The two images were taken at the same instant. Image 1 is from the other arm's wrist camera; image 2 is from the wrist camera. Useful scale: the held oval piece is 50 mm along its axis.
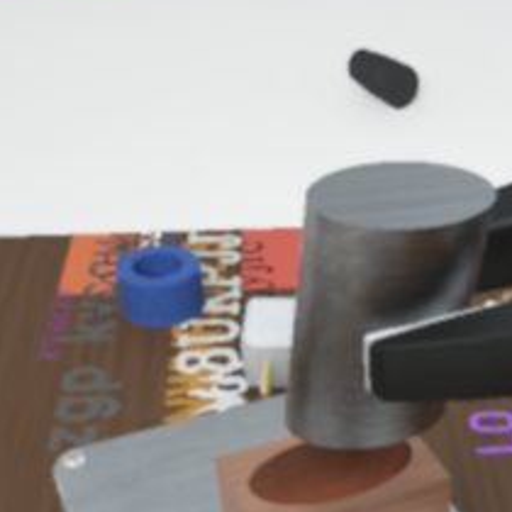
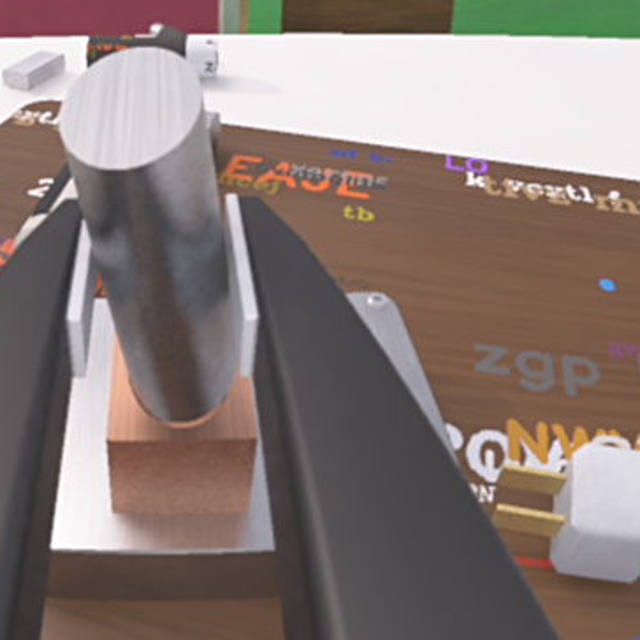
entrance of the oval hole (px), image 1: (332, 467)
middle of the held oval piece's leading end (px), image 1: (367, 411)
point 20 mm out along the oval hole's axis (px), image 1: (327, 387)
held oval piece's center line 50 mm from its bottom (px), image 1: (403, 195)
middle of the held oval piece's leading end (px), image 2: (181, 345)
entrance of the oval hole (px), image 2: (179, 361)
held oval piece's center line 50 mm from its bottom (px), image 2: (130, 101)
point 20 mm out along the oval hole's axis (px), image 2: (180, 280)
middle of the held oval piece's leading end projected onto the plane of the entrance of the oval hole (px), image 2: (181, 390)
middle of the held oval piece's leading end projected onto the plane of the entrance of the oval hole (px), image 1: (368, 456)
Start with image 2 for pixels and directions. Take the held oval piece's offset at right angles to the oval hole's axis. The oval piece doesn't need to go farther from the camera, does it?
Yes, it does.
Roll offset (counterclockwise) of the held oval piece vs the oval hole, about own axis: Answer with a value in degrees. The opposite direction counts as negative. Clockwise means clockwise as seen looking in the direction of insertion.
0
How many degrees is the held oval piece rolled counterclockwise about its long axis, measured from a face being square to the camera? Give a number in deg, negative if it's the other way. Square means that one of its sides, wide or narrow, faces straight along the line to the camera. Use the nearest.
-7
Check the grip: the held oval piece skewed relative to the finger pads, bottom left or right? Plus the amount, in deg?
right, 9 degrees
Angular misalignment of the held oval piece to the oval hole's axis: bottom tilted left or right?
right
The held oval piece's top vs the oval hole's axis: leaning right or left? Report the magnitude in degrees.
left, 9 degrees
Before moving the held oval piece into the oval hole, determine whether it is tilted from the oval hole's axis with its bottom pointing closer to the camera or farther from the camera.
farther
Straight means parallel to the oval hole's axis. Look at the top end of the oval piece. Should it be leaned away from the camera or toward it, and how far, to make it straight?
Away from the camera, 6 degrees
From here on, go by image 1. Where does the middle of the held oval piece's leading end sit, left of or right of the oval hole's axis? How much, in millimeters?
right, 8 mm
